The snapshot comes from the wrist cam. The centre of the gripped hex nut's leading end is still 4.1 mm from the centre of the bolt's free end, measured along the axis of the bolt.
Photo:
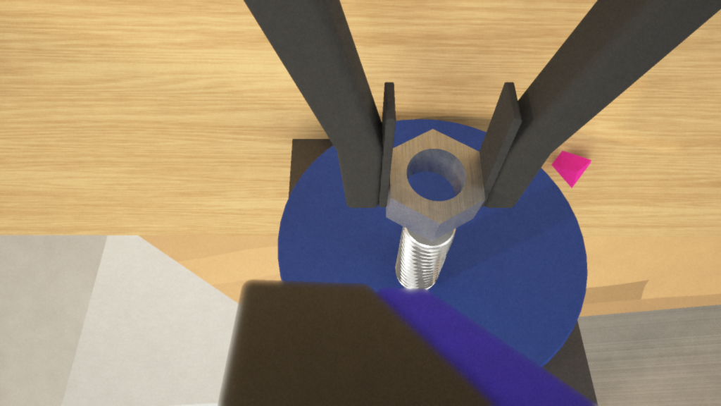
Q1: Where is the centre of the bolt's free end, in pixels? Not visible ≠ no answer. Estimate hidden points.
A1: (430, 224)
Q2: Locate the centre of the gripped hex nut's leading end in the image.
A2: (428, 195)
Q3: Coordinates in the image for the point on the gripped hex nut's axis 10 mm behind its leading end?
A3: (434, 180)
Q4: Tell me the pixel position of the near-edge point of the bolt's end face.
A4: (424, 244)
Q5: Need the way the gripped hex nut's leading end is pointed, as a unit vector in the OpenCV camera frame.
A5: [-0.03, 0.43, 0.90]
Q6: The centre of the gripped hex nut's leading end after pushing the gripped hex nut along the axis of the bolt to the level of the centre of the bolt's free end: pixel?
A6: (426, 202)
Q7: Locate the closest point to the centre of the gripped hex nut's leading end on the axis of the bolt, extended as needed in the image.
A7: (431, 217)
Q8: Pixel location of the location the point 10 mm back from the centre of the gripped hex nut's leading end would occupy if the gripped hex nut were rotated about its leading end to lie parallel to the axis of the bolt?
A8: (432, 177)
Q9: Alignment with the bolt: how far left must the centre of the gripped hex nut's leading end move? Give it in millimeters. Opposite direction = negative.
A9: -2.7
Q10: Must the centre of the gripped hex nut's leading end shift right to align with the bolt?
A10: yes
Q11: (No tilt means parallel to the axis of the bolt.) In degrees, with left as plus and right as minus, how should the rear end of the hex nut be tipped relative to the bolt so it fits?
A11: +3.2°
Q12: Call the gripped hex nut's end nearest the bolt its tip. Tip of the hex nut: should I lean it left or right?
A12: Right.
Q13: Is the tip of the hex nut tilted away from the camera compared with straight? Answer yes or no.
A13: yes
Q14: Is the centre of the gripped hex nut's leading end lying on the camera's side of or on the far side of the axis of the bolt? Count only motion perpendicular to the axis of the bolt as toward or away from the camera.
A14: far side
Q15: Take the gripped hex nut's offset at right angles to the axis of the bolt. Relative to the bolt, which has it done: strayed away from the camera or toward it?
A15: away
